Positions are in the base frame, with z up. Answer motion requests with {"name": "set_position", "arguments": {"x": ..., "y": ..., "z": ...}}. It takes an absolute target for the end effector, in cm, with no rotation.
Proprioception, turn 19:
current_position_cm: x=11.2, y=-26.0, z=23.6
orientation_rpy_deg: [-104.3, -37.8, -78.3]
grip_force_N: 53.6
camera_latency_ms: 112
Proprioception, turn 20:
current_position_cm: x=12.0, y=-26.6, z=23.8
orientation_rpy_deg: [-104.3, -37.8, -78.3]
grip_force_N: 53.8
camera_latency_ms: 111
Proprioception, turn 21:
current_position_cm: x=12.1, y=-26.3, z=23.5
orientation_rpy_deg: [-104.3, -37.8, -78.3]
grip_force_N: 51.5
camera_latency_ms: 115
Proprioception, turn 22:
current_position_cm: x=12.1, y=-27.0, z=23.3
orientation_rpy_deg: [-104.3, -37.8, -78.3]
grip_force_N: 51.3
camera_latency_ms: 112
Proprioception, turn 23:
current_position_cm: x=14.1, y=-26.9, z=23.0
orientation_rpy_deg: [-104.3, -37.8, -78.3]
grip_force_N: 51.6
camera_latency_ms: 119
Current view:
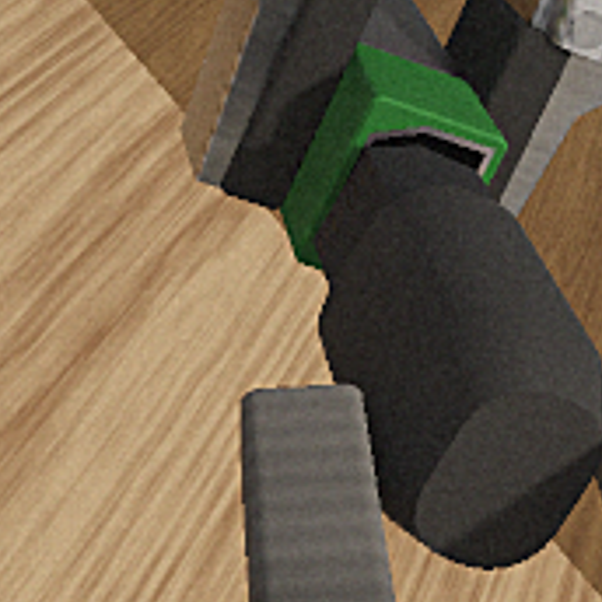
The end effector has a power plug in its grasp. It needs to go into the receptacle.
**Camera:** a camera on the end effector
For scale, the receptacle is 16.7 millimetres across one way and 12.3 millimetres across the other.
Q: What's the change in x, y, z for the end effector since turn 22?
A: x=2.0, y=0.1, z=-0.3
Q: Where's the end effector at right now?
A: x=14.1, y=-26.9, z=23.0
